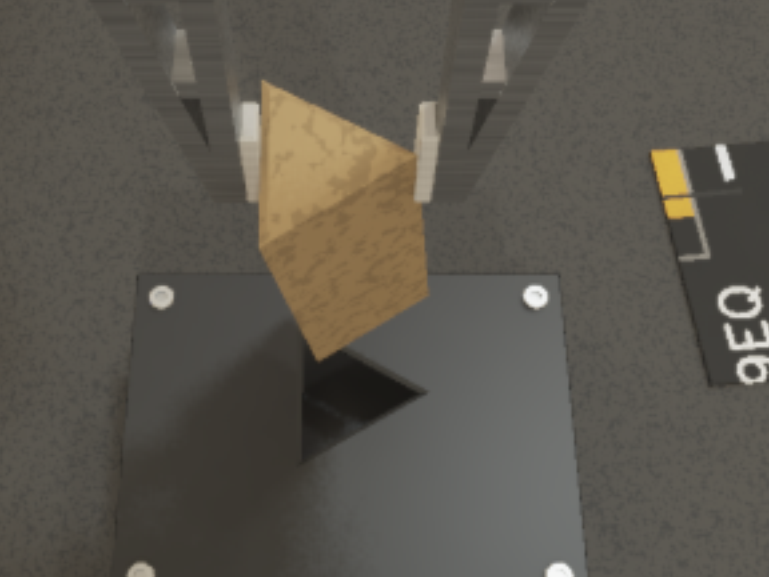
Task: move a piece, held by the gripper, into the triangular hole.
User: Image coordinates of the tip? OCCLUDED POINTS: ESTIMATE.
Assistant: x=355, y=299
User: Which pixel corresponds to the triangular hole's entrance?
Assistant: x=341, y=392
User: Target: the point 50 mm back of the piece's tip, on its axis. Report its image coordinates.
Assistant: x=323, y=197
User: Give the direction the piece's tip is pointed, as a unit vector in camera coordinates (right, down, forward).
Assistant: [0.10, 0.34, 0.94]
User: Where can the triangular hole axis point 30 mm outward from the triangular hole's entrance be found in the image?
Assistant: x=341, y=335
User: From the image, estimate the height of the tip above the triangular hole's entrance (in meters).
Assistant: 0.0236 m
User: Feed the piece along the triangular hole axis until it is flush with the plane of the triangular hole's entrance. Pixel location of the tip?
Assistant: x=353, y=347
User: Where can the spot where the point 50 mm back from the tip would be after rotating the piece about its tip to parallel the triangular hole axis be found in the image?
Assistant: x=359, y=155
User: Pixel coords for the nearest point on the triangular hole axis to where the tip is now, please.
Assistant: x=341, y=348
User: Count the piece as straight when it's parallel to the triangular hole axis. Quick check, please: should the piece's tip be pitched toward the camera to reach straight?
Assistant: Yes
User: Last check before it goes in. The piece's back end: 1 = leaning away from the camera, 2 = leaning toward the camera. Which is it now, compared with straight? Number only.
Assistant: 2
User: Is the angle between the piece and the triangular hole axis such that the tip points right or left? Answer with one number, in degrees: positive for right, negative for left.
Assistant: +5
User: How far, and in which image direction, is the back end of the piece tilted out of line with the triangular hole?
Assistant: 5° to the left
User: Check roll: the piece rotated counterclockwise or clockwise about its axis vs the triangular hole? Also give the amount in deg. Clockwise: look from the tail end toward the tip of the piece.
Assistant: 0 degrees
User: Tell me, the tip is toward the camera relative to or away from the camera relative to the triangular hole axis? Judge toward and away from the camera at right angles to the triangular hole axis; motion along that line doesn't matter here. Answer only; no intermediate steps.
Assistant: away
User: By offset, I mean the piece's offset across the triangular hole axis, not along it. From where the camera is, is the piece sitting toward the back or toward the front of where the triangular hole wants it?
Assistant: back
